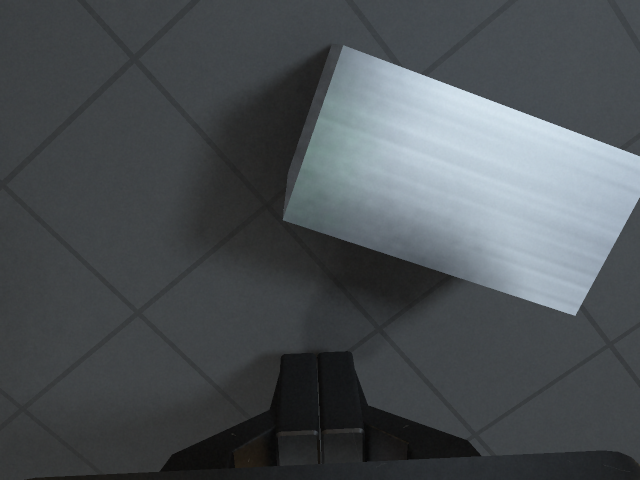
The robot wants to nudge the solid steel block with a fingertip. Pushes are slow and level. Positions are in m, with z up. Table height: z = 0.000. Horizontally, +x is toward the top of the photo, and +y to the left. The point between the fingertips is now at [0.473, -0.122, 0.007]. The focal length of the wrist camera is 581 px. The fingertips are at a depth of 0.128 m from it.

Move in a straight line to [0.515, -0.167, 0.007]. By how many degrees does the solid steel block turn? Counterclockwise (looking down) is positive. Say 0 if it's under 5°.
30
